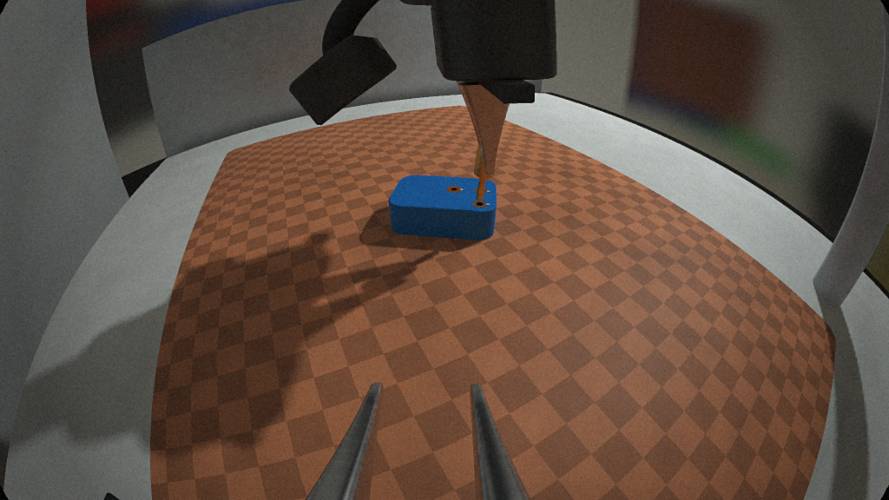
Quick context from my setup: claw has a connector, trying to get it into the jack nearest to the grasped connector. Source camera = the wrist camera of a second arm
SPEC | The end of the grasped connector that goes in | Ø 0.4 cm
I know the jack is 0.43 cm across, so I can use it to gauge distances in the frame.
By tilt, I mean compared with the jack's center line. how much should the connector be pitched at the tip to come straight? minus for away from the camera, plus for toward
+8°
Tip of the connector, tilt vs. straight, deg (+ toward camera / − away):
-8°
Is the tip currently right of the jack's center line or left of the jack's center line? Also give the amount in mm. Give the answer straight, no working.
left, 0.4 mm
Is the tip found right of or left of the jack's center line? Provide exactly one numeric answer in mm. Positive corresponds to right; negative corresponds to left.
-0.4
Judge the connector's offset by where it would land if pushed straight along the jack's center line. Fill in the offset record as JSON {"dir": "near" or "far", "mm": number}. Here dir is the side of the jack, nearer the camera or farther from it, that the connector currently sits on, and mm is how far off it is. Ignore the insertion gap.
{"dir": "near", "mm": 5.0}
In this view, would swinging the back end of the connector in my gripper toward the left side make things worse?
No
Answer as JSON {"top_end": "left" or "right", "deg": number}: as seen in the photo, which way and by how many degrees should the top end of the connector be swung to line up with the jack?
{"top_end": "left", "deg": 5}
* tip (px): (479, 199)
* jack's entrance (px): (479, 204)
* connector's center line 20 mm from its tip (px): (484, 170)
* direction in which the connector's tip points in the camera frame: [-0.06, 0.69, 0.72]
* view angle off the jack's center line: 61°
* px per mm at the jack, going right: 1.7
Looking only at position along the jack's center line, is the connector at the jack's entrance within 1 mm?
no
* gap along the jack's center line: 5.7 mm
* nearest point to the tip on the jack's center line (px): (480, 195)
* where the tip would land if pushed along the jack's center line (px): (478, 208)
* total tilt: 9°
